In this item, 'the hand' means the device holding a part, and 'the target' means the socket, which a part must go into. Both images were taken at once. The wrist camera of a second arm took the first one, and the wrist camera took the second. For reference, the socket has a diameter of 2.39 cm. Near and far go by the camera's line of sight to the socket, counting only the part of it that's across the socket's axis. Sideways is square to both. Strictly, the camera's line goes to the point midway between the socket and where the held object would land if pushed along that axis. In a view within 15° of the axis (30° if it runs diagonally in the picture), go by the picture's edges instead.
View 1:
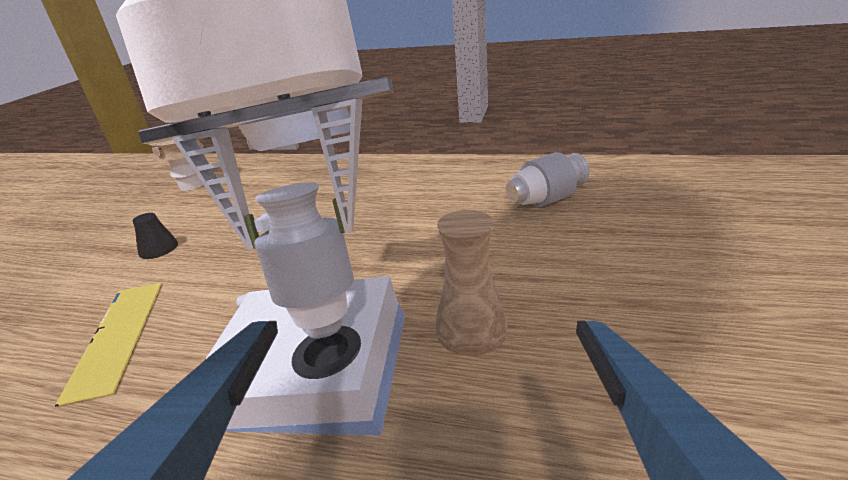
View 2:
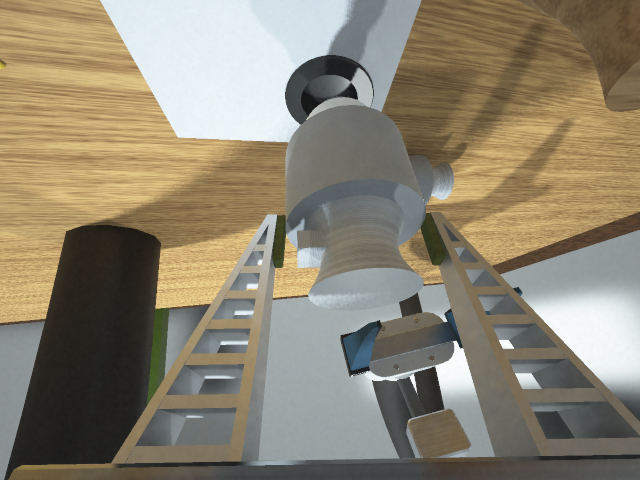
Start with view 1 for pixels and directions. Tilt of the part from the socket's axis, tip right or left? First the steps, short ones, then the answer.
Tip at (324, 328)
50 mm back along its center line: (300, 237)
If it were straight, that would be at (289, 247)
The difference has a component of 13.6 px right
At about 2.23 px/mm, that's 13.6 / 2.23 = 6.1 mm
Its tail end leans asin(6.1 / 50) = 7° that way, so its tip points left
Final answer: Left

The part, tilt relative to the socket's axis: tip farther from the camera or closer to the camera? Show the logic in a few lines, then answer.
Tip at (324, 328)
50 mm back along its center line: (300, 237)
If it were straight, that would be at (289, 247)
The difference has a component of 6.5 px farther from the camera
At about 0.96 px/mm, that's 6.5 / 0.96 = 6.8 mm
Its tail end leans asin(6.8 / 50) = 8° that way, so its tip points closer to the camera
Final answer: Closer

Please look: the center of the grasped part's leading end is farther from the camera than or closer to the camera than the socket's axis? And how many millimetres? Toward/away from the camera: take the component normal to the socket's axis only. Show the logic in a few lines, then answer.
View 1: tip at (324, 328), socket at (325, 349)
View 2: tip at (337, 117), socket at (329, 101)
Let g be the gap along the axis, d the offset away from view 1's camera, and s the offset to the right in view 1
s ≈ 3.5 mm
In view 1 it looks 9.9 mm out along the axis: 0.78 g + 0.63 d - 0.01 s = 9.9
In view 2 it looks 6.0 mm out along the axis: 0.66 g - 0.69 d - 0.29 s = 6.0
Solving: g = 11.8 mm, d = 1.1 mm
Final answer: Farther, 1.1 mm
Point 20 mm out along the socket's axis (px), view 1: (313, 320)
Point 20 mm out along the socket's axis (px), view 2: (330, 138)
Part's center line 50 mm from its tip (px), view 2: (353, 220)
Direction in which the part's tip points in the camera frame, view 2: [-0.06, -0.85, 0.52]
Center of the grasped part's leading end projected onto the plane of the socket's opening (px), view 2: (336, 96)
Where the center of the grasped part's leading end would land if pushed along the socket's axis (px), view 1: (331, 345)

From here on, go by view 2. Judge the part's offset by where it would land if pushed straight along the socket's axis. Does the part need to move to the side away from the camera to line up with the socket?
Yes

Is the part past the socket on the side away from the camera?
No
